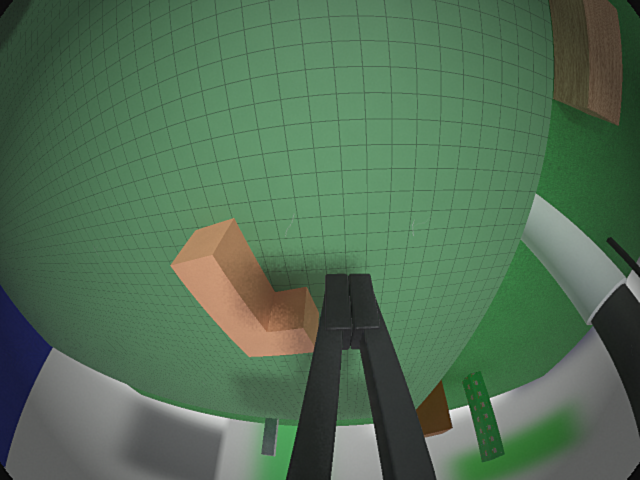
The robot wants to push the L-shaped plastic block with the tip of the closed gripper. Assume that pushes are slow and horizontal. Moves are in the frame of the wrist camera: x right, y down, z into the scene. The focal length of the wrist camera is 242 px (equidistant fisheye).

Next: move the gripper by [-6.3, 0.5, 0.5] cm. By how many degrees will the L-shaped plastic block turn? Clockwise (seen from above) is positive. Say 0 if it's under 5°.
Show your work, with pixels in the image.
The push goes from [347, 286] to [228, 290].
In the image, it goes mostly left.
The center of mass is at [252, 303].
The push's line passes above the center of mass.
Pushing left, above the center of mass, turns it counterclockwise.
Answer: -26

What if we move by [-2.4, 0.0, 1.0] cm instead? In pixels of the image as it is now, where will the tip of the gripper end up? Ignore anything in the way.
[299, 282]

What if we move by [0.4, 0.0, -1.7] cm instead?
[359, 293]
